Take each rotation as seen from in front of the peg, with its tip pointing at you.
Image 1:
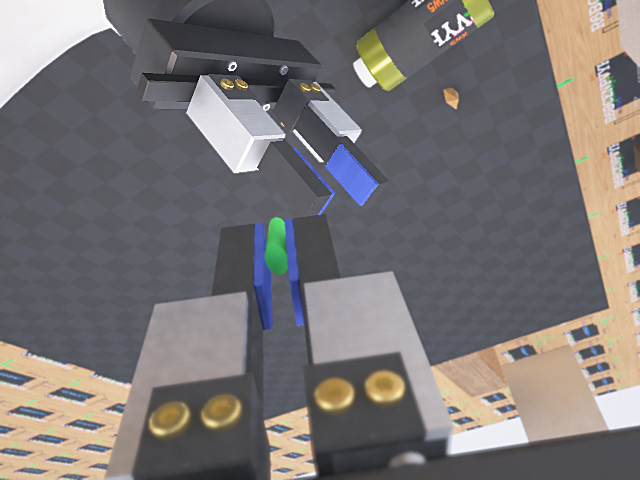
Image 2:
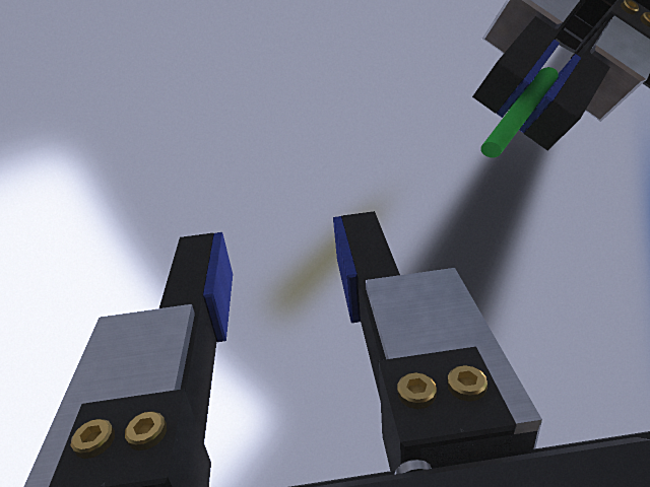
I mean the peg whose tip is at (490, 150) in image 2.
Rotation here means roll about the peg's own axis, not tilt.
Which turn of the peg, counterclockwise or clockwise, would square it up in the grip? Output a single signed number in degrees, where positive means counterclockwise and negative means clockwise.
11.2
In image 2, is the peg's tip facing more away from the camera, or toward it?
Toward
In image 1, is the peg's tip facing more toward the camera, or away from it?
Away
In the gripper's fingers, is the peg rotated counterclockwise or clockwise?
Clockwise
